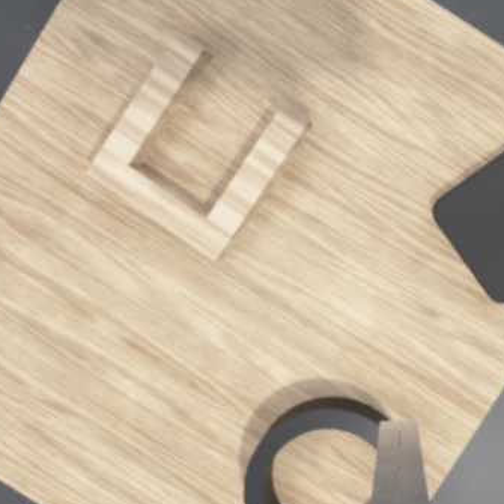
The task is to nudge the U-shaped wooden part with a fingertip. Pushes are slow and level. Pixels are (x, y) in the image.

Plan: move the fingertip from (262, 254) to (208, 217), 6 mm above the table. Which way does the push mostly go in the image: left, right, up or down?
left

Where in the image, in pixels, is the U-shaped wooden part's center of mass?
(193, 161)

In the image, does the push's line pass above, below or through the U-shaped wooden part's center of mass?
Below it

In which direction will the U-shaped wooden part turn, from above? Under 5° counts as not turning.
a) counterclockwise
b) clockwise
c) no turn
b
